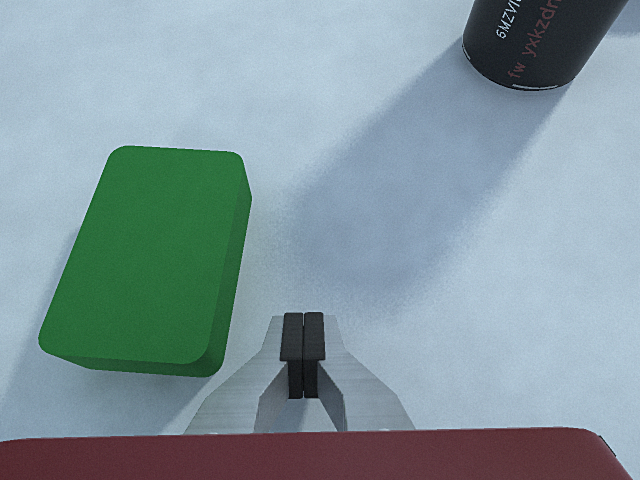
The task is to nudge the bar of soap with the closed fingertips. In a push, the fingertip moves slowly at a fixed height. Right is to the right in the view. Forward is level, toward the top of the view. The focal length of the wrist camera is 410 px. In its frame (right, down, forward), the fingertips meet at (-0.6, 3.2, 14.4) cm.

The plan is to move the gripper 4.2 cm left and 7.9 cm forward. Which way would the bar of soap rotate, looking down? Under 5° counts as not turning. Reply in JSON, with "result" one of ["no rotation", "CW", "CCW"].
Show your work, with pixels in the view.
The push goes from (304, 330) to (211, 152).
In the view, it goes mostly up.
The center of mass is at (163, 254).
The push's line passes right of the center of mass.
Pushing up, right of the center of mass, turns it counterclockwise.
Answer: {"result": "CCW"}

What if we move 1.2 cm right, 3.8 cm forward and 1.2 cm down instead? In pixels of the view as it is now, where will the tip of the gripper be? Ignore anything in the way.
(335, 248)

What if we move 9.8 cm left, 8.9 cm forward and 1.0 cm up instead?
(78, 119)

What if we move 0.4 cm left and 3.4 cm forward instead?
(296, 244)

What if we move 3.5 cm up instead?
(300, 296)

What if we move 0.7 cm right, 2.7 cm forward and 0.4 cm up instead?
(323, 257)
